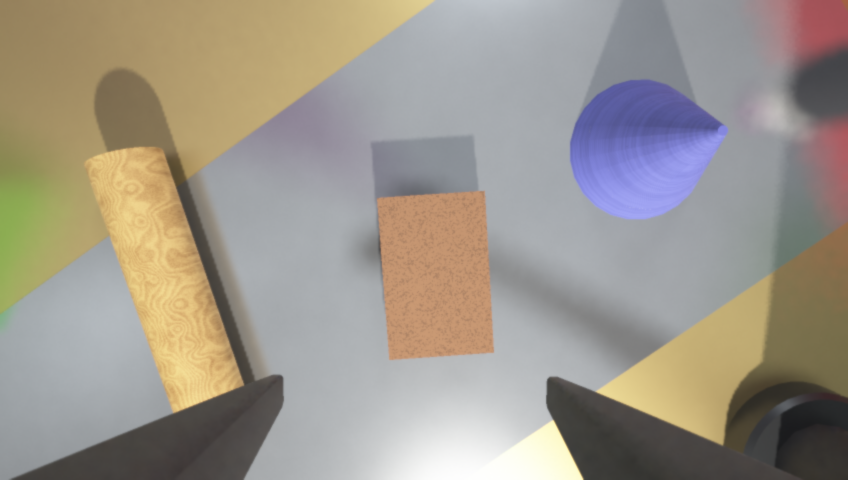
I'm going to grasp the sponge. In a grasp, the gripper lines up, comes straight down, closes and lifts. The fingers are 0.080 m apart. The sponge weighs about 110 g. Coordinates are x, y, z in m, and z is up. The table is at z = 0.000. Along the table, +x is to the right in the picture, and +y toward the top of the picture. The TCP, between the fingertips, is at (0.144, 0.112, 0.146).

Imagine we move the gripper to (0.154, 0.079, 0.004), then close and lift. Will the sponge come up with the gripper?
Yes.

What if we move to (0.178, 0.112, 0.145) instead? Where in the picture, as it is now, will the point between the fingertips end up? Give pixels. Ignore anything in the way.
(528, 388)

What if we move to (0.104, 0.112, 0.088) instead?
(322, 336)

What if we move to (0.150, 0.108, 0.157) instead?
(437, 421)

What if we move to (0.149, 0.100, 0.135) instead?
(431, 413)

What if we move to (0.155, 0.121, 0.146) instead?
(453, 361)

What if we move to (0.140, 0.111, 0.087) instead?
(407, 337)

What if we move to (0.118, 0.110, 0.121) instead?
(343, 367)
